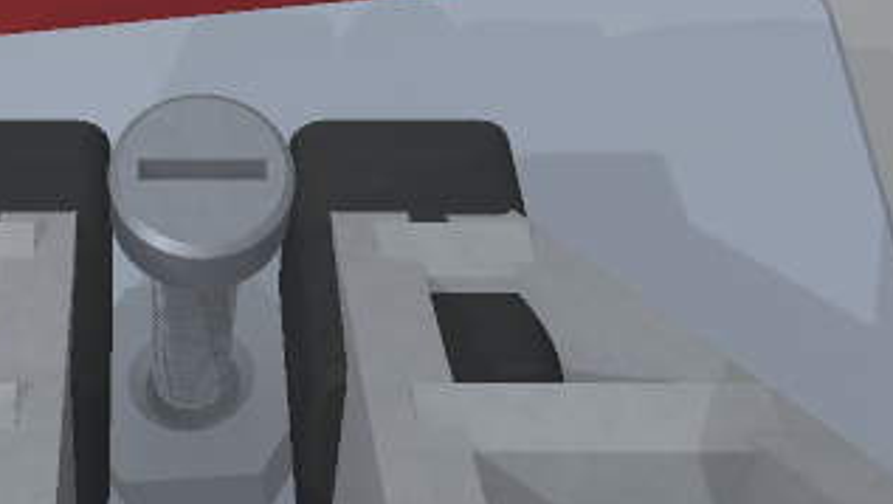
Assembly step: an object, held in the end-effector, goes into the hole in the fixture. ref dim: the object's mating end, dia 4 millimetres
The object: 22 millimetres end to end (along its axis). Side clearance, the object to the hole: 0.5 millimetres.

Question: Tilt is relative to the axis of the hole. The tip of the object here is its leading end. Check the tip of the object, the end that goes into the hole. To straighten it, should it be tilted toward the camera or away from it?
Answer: Toward the camera
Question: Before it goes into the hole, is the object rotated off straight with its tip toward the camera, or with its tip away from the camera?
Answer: It's rotated with its tip away from the camera.
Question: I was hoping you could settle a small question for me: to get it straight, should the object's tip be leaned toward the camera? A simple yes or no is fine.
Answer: Yes
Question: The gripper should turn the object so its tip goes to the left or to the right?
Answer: So the tip goes to the right.
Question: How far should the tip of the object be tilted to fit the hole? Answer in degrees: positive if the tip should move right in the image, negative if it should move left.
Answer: +6°
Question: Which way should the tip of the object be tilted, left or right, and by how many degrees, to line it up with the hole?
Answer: Right, 6 degrees
